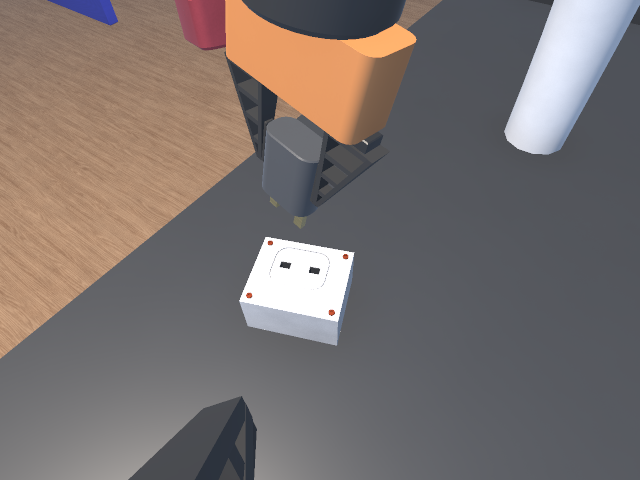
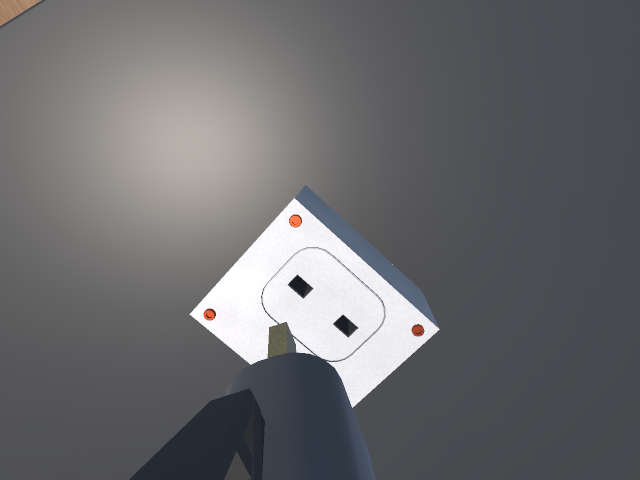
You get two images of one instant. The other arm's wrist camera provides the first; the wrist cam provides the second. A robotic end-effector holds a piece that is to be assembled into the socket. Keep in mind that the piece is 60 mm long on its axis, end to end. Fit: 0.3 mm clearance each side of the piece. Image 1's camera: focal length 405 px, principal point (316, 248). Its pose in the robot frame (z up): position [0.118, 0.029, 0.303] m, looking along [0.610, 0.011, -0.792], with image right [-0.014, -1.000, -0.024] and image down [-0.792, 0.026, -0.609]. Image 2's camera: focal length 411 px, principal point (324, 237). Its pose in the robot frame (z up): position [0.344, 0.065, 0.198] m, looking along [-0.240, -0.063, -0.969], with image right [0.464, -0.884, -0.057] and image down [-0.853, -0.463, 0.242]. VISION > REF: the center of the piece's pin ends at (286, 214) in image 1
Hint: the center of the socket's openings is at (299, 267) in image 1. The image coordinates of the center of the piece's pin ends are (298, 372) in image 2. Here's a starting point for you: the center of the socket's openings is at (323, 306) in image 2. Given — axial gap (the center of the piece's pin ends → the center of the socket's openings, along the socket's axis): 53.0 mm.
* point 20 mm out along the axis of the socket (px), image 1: (298, 251)
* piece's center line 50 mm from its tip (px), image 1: (296, 153)
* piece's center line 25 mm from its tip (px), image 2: (303, 466)
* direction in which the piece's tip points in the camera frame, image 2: [-0.10, -0.35, 0.93]
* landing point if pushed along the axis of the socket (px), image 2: (316, 289)
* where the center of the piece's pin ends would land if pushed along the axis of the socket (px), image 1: (292, 262)

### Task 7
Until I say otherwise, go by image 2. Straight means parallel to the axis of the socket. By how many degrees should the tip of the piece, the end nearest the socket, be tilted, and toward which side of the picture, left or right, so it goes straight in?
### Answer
10° to the right

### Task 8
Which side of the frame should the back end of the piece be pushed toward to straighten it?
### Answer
Left

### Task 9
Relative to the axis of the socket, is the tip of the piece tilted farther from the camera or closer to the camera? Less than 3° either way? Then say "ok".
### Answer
closer

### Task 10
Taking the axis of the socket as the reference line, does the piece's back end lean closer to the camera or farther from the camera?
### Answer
farther

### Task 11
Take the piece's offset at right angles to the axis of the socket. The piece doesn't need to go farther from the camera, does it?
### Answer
Yes, it does.

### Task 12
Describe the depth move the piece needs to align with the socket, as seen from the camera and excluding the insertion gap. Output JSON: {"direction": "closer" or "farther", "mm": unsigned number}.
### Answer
{"direction": "farther", "mm": 6.1}

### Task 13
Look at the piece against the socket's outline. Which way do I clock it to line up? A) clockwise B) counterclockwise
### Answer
B

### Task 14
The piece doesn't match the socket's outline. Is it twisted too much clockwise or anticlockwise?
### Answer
clockwise

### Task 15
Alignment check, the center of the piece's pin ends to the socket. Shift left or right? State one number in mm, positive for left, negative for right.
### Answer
-3.5

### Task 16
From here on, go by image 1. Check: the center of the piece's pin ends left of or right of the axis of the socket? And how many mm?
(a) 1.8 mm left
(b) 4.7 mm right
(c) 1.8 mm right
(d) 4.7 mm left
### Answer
d

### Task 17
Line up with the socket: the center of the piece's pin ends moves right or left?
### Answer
right

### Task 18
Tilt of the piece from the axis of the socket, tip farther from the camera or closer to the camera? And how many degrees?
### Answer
farther, 3°
